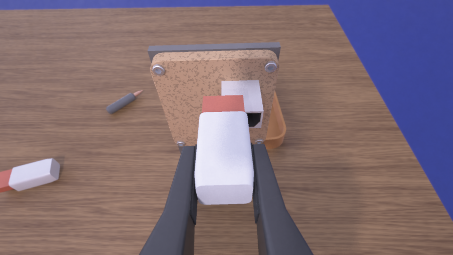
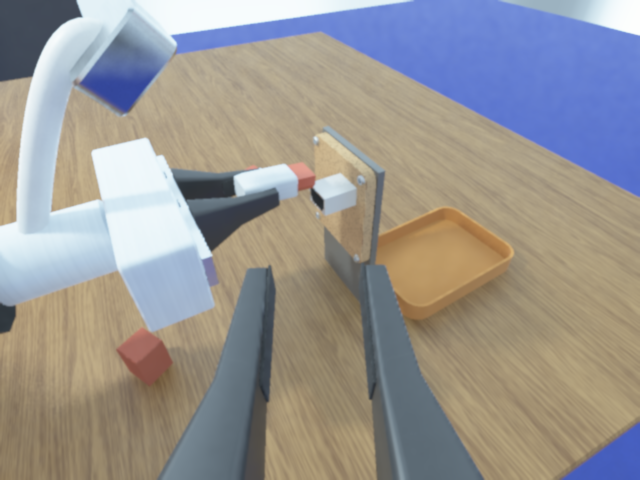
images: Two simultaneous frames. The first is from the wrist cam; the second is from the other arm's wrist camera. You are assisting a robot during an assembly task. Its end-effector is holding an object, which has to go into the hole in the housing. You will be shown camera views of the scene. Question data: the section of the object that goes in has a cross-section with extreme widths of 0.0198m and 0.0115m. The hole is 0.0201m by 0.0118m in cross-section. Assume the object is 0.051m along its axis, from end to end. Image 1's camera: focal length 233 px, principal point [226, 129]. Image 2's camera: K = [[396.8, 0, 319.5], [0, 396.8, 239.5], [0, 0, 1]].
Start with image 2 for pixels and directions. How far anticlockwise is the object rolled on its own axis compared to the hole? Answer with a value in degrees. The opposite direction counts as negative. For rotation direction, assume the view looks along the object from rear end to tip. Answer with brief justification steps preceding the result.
Across its tip, its midline runs from [308, 182] to [309, 168]
Matched to the hole, that would run from [308, 182] to [309, 168]
So it's rolled about 0°
Answer: 0
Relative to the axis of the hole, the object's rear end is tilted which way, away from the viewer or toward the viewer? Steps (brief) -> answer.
If it were straight, the object would be seen about 68° from end-on
It's seen about 66° from end-on
Its rear end leans 68 - 66 = 2° toward the viewer, so its tip points away from the viewer
Answer: toward
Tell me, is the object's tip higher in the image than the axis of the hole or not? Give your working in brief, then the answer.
Tip at [309, 175], hole at [317, 199]
Gap along the axis ≈ 0.6 mm
Pushed straight in, it lands at [309, 175]
Its miss has a component of 24.8 px toward the top of the picture
Scale that way ≈ 1.43 px/mm
Offset = 24.8 / 1.43 = 17.3 mm
Answer: yes
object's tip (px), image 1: [223, 104]
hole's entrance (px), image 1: [242, 120]
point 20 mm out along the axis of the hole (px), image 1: [244, 150]
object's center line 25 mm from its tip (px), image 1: [223, 141]
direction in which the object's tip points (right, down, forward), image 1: [-0.02, -0.73, 0.68]
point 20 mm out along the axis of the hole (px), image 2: [291, 207]
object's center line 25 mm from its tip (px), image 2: [276, 183]
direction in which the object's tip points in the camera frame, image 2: [0.88, -0.27, 0.40]
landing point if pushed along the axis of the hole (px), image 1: [223, 103]
